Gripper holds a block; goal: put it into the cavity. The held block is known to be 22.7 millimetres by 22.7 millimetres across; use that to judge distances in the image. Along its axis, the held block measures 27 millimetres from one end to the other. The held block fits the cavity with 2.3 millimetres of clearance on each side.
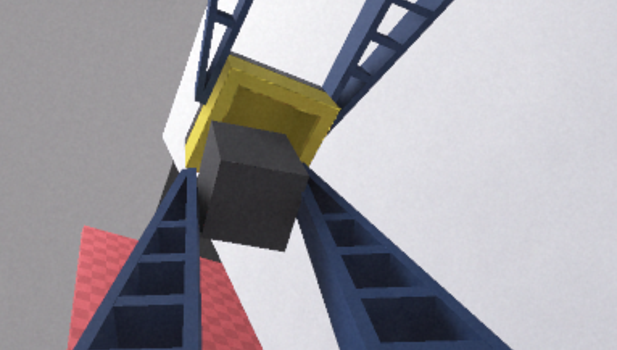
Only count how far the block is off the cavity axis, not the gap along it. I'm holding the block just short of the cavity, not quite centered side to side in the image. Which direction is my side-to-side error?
Leftward.
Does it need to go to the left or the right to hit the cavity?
right
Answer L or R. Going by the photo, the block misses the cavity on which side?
L
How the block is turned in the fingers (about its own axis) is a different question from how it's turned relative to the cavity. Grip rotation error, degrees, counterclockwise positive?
-16°
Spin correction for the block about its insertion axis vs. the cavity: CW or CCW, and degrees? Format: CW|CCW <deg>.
CW 10
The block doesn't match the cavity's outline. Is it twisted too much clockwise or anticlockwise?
anticlockwise
